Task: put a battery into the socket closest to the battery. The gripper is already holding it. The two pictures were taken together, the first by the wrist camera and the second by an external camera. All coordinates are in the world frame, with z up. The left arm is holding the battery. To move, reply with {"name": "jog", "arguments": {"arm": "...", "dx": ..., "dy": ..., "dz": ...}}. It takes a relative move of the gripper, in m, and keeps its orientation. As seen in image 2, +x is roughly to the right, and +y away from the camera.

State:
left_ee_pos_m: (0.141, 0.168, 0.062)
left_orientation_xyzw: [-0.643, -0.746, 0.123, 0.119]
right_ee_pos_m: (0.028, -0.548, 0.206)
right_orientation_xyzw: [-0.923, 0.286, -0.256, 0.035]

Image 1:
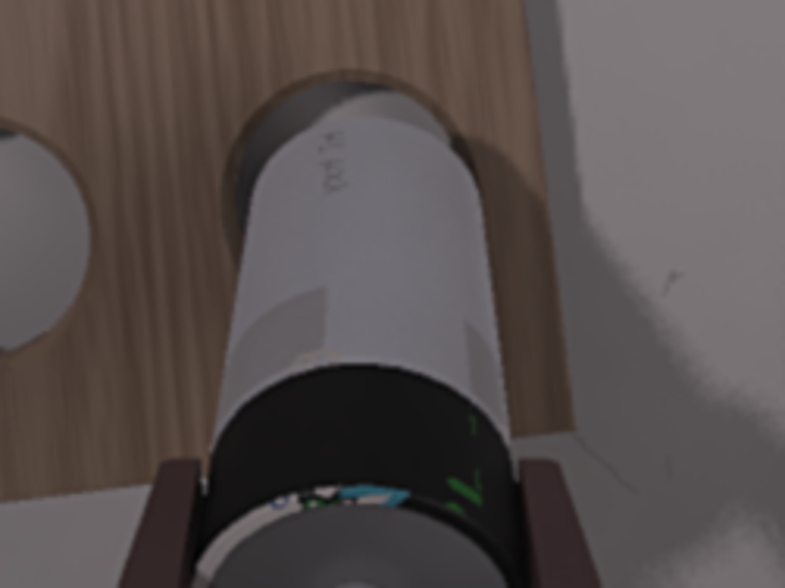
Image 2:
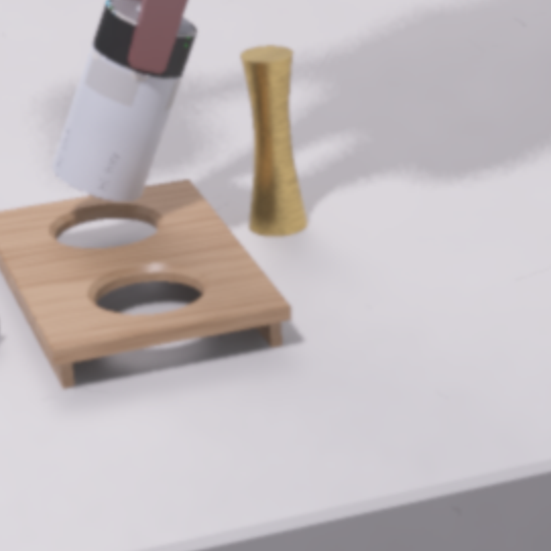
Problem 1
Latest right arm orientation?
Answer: [-0.923, 0.286, -0.256, 0.035]

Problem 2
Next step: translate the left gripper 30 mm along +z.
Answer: {"name": "jog", "arguments": {"arm": "left", "dx": 0.000, "dy": 0.000, "dz": 0.030}}
